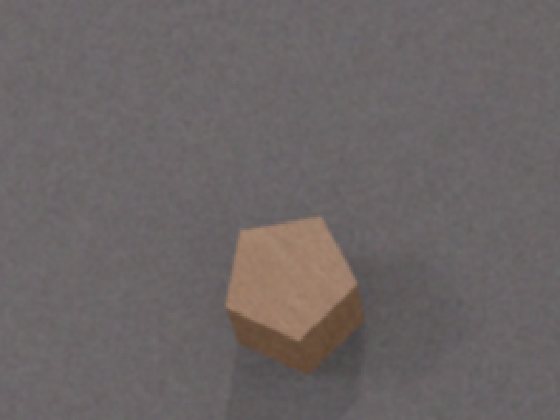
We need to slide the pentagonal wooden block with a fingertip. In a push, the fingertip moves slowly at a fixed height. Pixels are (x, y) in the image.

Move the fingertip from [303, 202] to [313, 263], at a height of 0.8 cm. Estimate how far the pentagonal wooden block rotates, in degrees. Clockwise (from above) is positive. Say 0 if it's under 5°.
14
